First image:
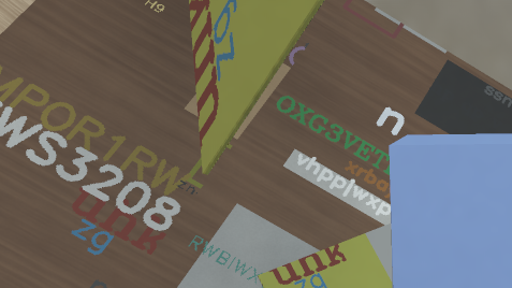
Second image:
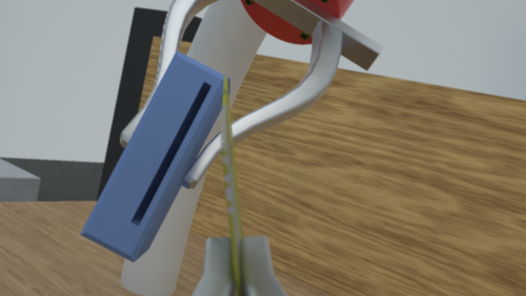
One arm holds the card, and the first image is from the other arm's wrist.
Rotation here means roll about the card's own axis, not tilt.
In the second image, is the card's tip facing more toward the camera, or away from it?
Away

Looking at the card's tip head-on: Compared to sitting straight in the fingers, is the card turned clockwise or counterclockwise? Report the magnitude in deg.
4° clockwise

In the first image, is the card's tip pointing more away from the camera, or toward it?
Toward
